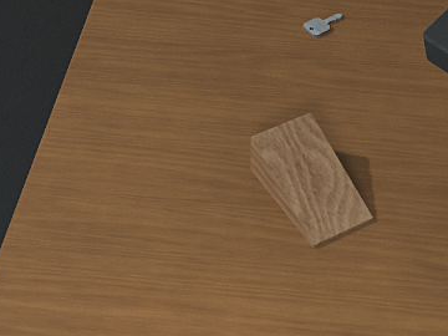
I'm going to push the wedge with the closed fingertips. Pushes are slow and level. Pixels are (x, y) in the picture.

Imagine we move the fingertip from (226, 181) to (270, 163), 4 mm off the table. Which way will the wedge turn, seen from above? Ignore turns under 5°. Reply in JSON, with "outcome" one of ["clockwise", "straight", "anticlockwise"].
{"outcome": "clockwise"}
